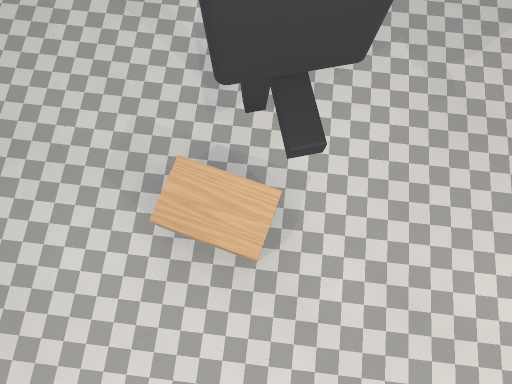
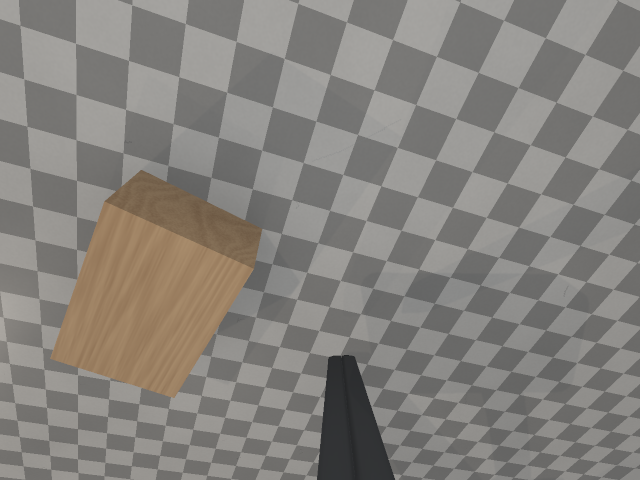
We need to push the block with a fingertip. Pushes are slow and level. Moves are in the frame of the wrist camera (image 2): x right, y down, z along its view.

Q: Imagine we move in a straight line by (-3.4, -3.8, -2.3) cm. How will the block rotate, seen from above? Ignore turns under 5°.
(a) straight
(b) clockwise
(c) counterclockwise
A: c

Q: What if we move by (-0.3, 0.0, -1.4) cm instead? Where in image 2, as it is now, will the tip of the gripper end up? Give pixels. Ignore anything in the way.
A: (331, 382)
